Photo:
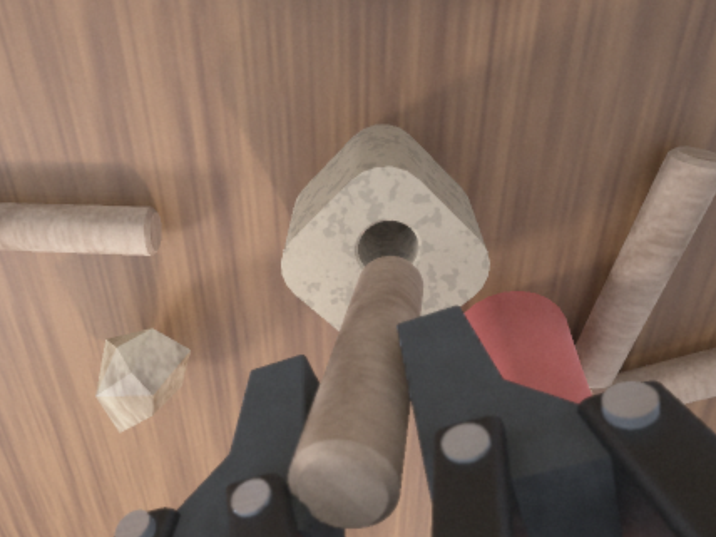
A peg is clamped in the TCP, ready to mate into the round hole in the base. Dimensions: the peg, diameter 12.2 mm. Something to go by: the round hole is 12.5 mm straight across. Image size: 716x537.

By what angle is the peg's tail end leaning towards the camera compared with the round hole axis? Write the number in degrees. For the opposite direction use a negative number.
8
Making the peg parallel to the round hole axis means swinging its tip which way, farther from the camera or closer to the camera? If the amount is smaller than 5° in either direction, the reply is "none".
Closer
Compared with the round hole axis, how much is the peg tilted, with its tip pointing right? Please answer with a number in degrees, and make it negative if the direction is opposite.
6
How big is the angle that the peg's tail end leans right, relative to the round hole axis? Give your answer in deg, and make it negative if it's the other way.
-6
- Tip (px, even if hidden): (390, 284)
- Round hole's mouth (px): (388, 250)
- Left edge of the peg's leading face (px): (364, 286)
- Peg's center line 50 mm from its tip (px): (355, 435)
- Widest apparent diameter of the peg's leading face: 52 px
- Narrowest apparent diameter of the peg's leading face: 48 px
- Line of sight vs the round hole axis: 25°
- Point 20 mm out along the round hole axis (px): (391, 297)
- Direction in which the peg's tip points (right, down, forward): [0.24, -0.47, 0.85]
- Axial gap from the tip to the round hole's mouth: 15.0 mm
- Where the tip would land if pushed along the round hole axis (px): (388, 250)
